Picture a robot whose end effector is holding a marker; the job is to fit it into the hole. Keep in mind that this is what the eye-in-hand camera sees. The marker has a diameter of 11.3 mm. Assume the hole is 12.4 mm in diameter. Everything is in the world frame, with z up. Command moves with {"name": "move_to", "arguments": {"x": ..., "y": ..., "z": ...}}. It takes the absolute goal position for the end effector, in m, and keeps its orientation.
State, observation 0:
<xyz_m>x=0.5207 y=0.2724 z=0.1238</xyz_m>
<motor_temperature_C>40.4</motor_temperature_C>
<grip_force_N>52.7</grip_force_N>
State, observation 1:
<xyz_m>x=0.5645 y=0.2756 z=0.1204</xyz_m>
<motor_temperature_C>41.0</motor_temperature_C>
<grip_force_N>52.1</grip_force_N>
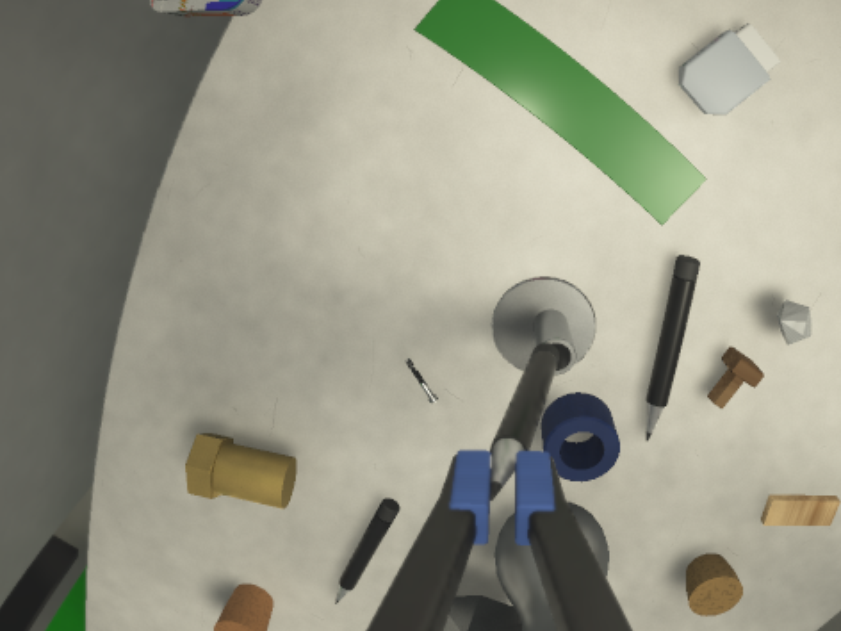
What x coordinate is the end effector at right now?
0.5645
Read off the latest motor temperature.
41.0 C
